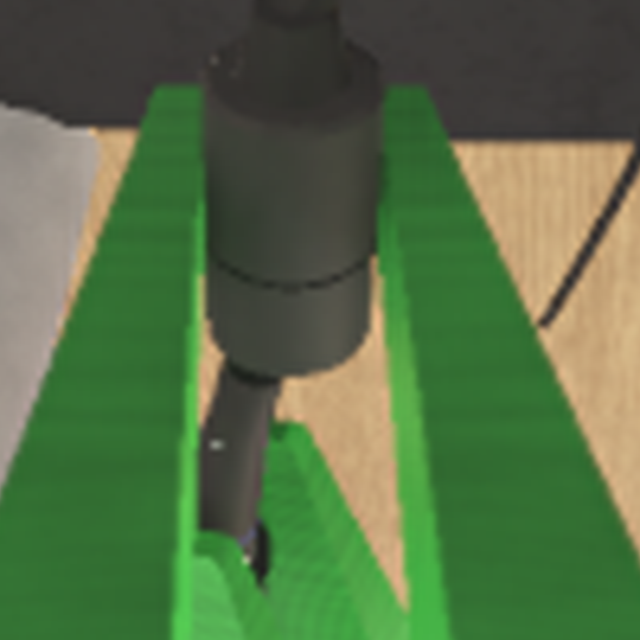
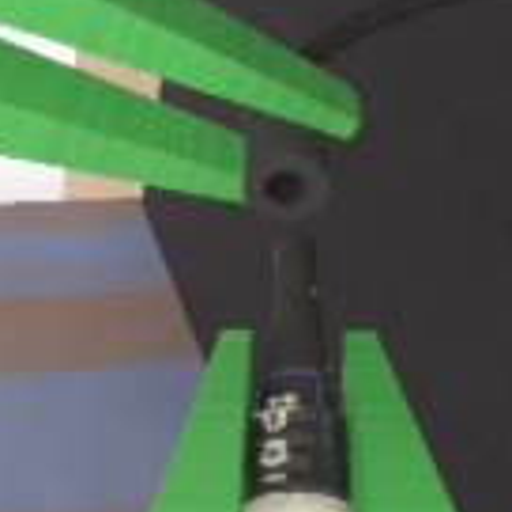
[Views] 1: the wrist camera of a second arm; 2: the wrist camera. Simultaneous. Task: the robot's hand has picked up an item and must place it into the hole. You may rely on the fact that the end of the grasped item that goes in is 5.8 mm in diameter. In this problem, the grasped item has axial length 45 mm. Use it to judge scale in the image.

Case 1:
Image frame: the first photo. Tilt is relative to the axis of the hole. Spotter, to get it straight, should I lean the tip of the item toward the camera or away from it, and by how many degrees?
Away from the camera, 4°

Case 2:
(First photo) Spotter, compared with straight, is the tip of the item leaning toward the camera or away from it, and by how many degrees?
Toward the camera, 4°

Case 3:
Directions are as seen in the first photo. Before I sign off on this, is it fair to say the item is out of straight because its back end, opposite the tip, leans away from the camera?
Yes

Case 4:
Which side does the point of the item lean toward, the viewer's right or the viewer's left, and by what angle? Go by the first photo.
The viewer's right, 11°

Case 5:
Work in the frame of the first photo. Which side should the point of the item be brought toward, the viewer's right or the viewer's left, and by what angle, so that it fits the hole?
The viewer's left, 11°

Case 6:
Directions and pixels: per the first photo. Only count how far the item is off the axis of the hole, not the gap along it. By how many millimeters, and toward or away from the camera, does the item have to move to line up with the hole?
3 mm toward the camera.

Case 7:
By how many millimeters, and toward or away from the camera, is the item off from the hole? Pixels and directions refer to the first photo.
3 mm away from the camera.

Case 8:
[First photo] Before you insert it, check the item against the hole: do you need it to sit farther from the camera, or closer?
Closer

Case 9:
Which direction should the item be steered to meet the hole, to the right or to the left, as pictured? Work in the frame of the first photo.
It should be steered to the right.

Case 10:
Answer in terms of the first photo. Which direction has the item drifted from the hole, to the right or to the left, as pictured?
It has drifted to the left.

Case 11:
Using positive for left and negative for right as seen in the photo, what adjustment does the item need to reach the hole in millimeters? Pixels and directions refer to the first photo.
-3 mm
